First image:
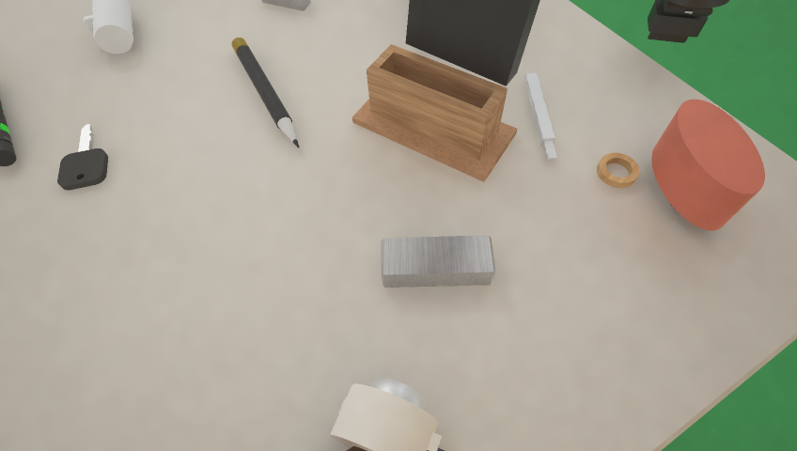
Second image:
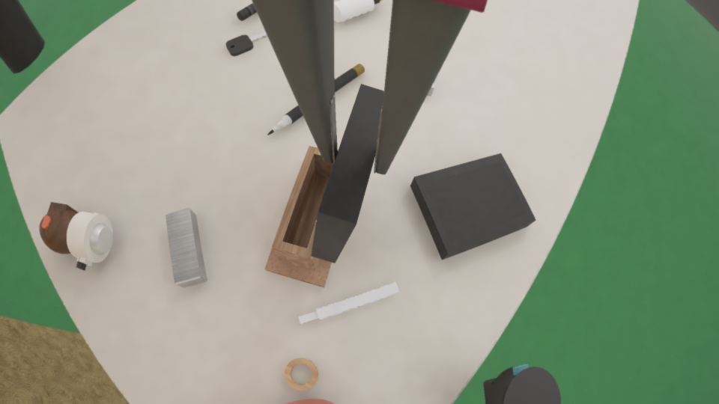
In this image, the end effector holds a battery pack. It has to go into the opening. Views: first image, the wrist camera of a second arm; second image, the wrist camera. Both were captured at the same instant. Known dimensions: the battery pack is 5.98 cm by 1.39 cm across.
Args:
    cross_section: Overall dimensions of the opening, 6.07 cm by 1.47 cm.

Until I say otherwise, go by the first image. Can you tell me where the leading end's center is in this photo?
(460, 58)
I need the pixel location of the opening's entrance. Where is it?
(435, 78)
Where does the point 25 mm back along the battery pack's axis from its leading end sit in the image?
(469, 13)
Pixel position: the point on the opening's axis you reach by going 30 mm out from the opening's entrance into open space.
(437, 27)
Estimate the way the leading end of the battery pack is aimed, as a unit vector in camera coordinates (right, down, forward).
[-0.07, 0.59, 0.81]
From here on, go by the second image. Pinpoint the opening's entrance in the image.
(310, 198)
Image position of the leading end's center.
(337, 211)
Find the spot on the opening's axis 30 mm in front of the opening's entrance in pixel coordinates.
(307, 173)
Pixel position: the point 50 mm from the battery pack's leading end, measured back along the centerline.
(349, 176)
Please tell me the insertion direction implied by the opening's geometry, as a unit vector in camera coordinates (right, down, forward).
[-0.07, 0.41, 0.91]
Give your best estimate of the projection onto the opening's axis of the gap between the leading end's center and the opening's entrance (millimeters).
2.3 mm
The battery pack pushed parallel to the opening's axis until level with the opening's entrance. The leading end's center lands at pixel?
(337, 212)
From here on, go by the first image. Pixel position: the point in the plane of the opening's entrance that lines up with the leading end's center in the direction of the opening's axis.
(459, 61)
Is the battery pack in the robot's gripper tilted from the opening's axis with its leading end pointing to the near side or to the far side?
Near side
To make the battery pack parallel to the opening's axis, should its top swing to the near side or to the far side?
Near side
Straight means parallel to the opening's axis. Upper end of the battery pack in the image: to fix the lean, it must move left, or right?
left
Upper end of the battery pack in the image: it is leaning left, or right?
right
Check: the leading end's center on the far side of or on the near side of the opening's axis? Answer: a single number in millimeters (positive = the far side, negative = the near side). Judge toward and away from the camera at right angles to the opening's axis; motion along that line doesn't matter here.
+14.2
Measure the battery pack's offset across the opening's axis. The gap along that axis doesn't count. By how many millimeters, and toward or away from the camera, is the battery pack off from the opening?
14.2 mm away from the camera.
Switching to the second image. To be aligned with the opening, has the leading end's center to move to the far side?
Yes
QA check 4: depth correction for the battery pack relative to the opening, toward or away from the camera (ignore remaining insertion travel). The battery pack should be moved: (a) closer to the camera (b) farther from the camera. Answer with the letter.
b
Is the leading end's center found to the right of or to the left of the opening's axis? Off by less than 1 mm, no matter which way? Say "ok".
Right
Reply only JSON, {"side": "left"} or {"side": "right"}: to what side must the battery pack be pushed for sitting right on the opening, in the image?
{"side": "left"}
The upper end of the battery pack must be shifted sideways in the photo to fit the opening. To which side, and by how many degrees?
Left, 5°
